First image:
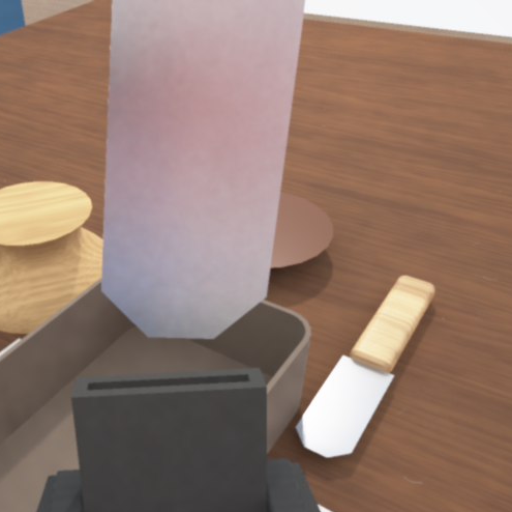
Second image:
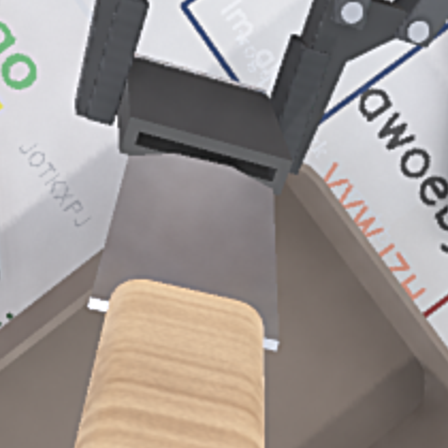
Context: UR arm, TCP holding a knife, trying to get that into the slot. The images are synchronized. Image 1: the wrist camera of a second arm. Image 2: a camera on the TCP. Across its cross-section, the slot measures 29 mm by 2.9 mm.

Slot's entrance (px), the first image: [168, 382]
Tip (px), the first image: [180, 337]
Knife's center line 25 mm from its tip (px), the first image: [193, 189]
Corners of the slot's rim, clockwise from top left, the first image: [88, 382], [248, 374], [250, 381], [86, 390]
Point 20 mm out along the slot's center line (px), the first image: [162, 275]
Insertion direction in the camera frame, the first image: [0.05, 0.94, 0.34]
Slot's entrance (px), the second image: [206, 157]
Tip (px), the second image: [201, 161]
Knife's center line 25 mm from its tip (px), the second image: [196, 211]
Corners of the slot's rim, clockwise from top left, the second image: [138, 131], [277, 169], [272, 182], [134, 144]
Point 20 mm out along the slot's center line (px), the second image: [215, 197]
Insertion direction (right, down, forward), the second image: [-0.03, -0.42, 0.91]
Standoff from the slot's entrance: 9 mm
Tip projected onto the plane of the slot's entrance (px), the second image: [197, 143]
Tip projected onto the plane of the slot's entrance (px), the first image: [182, 386]

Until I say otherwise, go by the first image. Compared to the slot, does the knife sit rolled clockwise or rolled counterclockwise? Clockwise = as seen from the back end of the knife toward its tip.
Counterclockwise

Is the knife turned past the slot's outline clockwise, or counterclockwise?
counterclockwise

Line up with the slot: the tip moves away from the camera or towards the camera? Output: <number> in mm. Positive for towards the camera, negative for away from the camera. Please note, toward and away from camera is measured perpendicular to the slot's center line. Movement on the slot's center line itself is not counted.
-2

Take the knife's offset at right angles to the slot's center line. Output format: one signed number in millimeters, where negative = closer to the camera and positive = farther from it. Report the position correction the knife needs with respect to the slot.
2

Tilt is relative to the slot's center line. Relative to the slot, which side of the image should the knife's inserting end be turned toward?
Right

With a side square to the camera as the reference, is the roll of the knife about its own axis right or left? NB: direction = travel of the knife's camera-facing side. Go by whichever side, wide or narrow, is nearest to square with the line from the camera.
Right

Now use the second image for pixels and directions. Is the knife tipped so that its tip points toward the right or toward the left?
Its tip points toward the right.

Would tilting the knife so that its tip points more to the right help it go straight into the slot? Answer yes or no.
no
